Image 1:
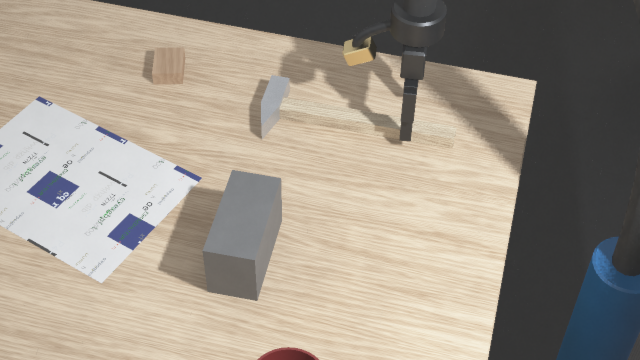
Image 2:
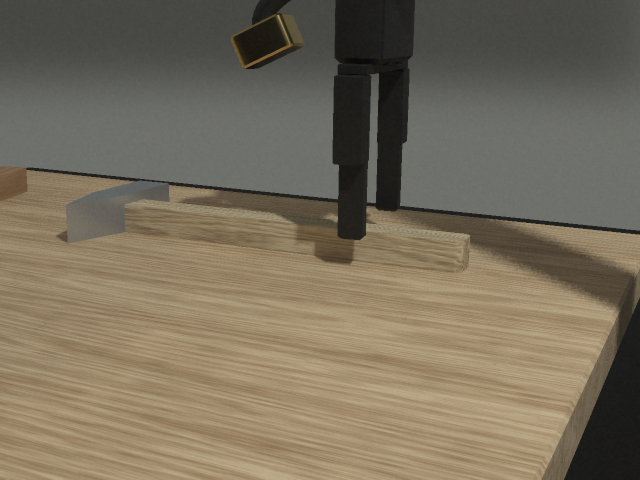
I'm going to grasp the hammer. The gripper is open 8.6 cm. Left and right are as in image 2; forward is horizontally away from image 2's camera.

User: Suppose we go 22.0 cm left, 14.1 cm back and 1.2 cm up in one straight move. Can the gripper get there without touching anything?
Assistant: No.
